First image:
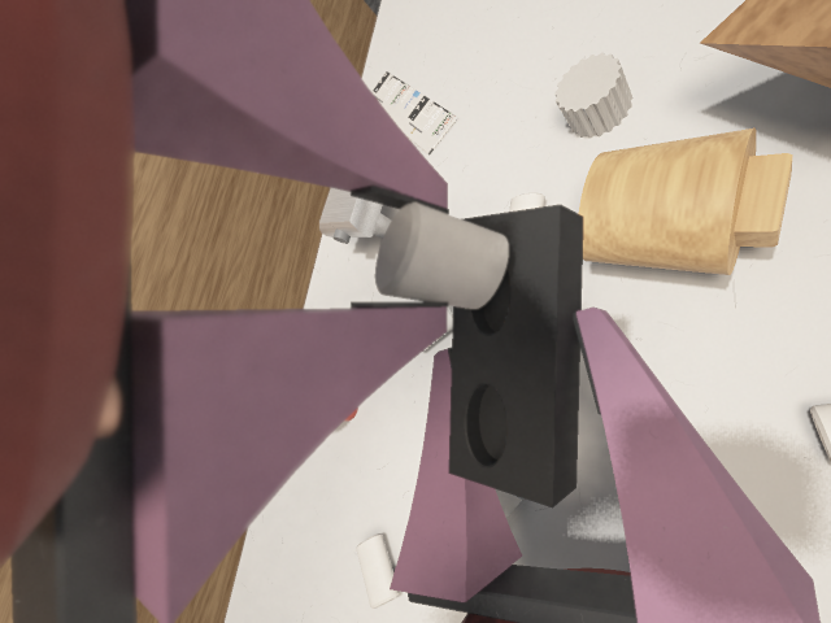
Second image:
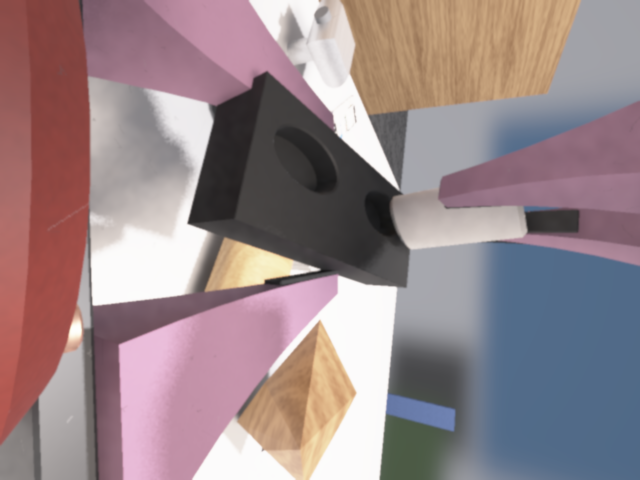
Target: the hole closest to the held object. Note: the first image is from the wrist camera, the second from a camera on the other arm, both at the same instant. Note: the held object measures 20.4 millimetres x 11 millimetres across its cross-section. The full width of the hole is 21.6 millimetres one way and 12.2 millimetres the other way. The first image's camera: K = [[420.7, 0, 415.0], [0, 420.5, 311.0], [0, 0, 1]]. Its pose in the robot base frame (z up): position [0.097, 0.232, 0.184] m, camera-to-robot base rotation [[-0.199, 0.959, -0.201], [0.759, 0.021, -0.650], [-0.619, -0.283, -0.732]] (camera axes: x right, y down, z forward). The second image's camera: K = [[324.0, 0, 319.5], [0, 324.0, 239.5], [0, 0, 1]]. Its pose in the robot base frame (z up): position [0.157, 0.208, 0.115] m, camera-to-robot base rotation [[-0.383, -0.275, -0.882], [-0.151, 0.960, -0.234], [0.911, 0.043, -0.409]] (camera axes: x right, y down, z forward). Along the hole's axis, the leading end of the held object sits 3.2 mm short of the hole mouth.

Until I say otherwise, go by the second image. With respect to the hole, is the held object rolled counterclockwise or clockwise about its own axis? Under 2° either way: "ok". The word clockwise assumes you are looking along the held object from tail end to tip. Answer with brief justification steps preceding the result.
Across its tip, its midline runs from (390, 203) to (409, 243)
Matched to the hole, that would run from (389, 214) to (409, 232)
So it's rolled about 25° clockwise
Final answer: Clockwise
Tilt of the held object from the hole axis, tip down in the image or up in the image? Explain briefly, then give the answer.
Tip at (400, 224)
30 mm back along its center line: (513, 207)
If it were straight, that would be at (513, 216)
The difference has a component of 9.9 px up in the image
At about 3.97 px/mm, that's 9.9 / 3.97 = 2.5 mm
Its tail end leans asin(2.5 / 30) = 5° that way, so its tip points down in the image
Final answer: Down
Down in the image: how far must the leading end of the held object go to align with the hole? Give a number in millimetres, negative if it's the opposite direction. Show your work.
Tip at (400, 224), hole at (383, 214)
Gap along the axis ≈ 3.2 mm
Pushed straight in, it lands at (390, 225)
Its miss has a component of 11.4 px down in the image
Scale that way ≈ 3.26 px/mm
Offset = 11.4 / 3.26 = 3.5 mm
Final answer: -3.5
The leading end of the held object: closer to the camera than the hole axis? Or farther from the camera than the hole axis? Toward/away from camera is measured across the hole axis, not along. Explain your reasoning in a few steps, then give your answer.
The second image: tip at (400, 224), hole at (383, 214)
The first image: tip at (488, 273), hole at (488, 293)
Let g be the gap along the axis, d the offset away from the second image's camera, and s the offset downward in the second image
s ≈ 3.5 mm
In the second image it looks 4.8 mm out along the axis: 0.89 g + 0.46 d - 0.01 s = 4.8
In the first image it looks -5.3 mm across the axis (down is positive): -0.9 d - 0.44 s = -5.3
Solving: g = 3.3 mm, d = 4.2 mm
Final answer: Farther
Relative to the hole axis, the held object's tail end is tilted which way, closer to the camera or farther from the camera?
Farther
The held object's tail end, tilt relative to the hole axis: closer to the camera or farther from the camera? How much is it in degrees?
Farther, 6°
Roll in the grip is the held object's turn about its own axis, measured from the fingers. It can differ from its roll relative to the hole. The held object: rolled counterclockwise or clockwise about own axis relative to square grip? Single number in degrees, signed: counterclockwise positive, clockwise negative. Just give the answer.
-25
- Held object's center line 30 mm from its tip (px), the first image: (400, 250)
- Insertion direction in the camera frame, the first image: [0.65, 0.02, 0.76]
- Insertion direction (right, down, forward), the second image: [-0.78, 0.03, 0.63]
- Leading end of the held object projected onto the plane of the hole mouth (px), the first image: (494, 274)
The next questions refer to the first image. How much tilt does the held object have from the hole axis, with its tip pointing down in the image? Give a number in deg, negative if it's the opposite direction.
3
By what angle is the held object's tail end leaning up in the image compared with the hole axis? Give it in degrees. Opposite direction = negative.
3
